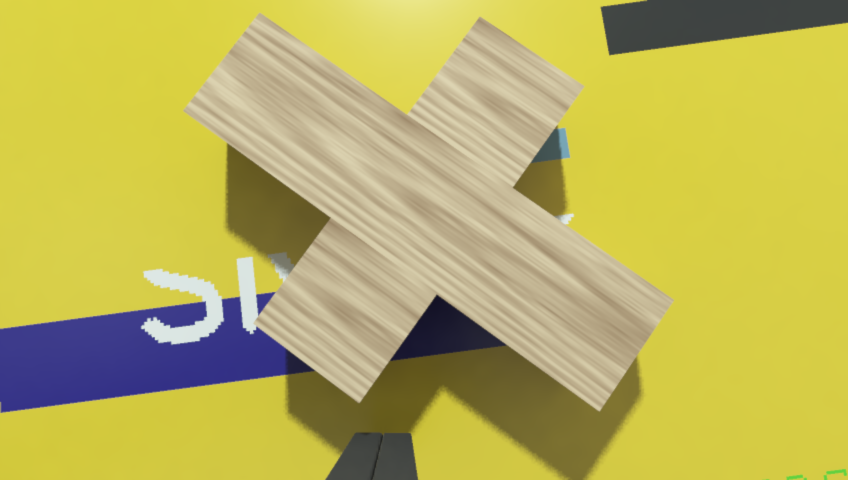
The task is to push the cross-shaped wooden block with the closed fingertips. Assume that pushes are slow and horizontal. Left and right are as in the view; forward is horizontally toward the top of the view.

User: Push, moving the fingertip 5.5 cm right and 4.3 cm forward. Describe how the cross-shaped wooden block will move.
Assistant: It slides, and turns counterclockwise by about 35° (seen from above).
